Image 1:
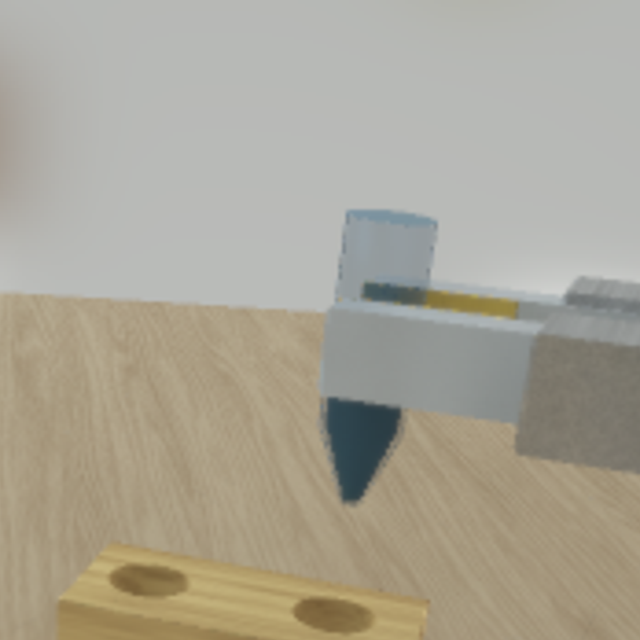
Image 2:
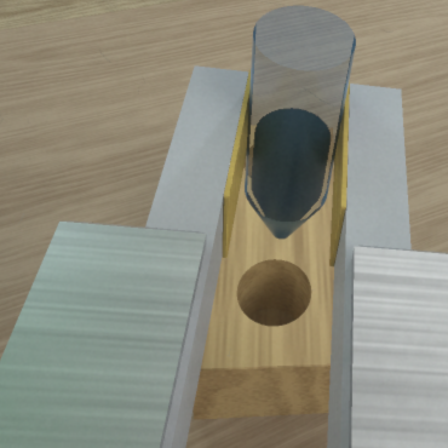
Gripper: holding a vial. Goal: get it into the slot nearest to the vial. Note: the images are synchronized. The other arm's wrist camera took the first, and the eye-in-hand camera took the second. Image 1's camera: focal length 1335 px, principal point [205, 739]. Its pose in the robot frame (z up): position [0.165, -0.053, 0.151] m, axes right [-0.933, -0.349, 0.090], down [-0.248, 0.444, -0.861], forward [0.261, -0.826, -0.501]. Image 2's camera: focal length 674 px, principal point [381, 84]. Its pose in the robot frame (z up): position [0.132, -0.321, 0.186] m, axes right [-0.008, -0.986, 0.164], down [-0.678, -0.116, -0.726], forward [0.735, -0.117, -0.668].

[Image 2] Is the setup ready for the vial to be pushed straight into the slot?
Yes. It's lined up and straight, so guide it straight in.
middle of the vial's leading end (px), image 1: [350, 503]
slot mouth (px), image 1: [334, 615]
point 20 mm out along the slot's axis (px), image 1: [347, 530]
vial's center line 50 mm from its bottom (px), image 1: [386, 257]
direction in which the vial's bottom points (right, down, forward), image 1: [-0.09, 0.86, 0.50]
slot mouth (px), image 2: [274, 291]
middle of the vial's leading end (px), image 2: [281, 231]
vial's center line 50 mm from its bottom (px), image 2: [301, 68]
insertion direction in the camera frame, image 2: [-0.16, 0.73, 0.67]
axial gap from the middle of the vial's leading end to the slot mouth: 26 mm
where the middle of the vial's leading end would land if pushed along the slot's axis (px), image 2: [274, 290]
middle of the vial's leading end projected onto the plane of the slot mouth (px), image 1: [333, 614]
